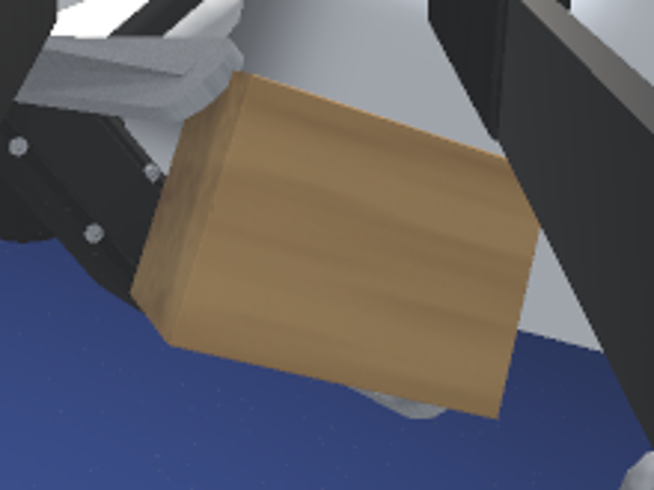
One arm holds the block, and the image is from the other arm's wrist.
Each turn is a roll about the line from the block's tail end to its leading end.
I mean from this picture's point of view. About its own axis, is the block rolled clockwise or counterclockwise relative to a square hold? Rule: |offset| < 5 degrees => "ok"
Counterclockwise
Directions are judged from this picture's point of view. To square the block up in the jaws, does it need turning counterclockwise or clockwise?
Clockwise
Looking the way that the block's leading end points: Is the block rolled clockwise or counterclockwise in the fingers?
Clockwise
